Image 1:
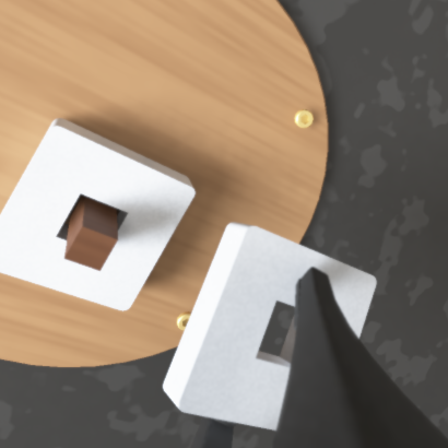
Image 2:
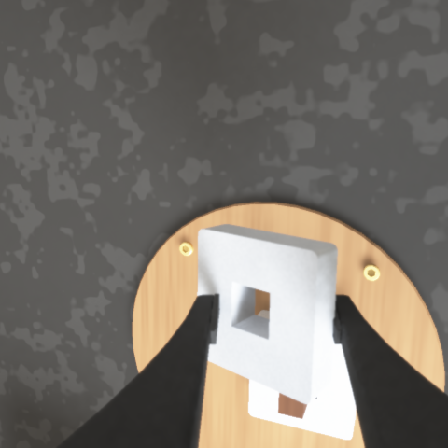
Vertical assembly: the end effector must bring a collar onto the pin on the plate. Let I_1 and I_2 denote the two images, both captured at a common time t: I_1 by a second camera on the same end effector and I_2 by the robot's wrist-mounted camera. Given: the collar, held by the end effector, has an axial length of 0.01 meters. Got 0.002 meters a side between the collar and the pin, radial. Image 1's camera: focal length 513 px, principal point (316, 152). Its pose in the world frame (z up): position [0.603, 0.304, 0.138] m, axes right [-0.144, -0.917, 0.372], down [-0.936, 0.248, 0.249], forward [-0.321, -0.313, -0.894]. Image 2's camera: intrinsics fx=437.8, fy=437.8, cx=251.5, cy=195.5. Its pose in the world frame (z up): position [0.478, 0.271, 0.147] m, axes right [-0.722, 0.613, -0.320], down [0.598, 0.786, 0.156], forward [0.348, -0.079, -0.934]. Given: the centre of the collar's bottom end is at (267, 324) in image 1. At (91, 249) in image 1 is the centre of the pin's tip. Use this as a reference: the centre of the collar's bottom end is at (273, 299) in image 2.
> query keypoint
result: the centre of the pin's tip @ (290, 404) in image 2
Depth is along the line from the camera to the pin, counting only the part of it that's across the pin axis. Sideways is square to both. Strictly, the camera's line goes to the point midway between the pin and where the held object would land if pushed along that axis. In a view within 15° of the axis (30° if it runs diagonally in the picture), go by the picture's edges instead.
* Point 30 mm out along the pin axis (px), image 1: (87, 326)
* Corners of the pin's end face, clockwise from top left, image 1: (82, 226), (118, 240), (100, 271), (63, 258)
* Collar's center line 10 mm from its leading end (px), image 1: (289, 336)
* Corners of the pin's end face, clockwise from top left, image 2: (278, 390), (303, 395), (302, 419), (277, 413)
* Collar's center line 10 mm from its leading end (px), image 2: (250, 310)
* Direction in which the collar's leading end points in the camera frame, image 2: [0.61, -0.09, 0.79]
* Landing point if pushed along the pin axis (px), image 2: (285, 282)
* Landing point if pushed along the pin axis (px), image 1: (252, 294)
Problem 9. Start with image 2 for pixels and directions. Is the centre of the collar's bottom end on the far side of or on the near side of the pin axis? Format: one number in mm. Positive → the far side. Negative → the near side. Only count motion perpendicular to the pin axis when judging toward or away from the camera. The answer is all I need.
-35.4
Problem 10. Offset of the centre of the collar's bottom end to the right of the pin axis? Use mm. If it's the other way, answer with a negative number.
-17.9
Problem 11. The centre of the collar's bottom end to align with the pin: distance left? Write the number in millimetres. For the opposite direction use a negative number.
-17.9
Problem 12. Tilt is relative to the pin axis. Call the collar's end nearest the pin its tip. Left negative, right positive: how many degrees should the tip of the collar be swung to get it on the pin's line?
-18.2°
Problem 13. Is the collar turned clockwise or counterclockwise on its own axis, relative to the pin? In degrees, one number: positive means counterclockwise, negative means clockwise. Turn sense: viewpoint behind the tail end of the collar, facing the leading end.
1.1
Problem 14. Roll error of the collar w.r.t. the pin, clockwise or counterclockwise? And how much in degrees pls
Counterclockwise, 1.1 degrees
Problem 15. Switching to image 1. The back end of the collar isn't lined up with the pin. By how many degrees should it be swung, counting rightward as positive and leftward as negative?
-14.0°
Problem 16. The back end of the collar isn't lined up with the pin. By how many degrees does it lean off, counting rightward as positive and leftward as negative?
+14.0°
